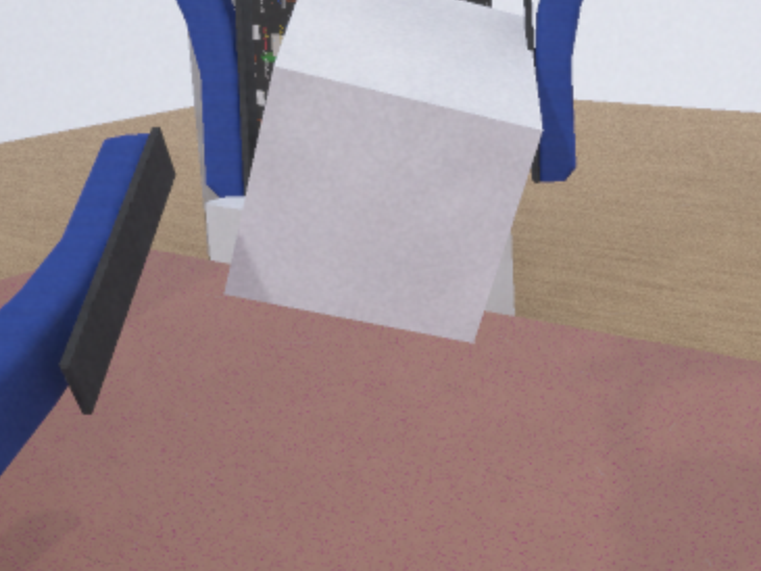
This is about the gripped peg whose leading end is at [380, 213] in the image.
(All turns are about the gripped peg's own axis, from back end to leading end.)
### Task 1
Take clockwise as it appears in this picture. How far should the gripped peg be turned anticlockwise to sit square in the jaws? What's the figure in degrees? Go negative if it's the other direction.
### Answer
18
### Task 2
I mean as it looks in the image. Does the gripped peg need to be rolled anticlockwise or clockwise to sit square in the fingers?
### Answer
anticlockwise
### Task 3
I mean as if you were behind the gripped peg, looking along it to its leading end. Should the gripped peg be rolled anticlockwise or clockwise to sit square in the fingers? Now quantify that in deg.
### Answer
clockwise, 18°
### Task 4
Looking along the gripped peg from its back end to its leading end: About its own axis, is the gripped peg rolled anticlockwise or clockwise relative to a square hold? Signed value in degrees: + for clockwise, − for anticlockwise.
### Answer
-18
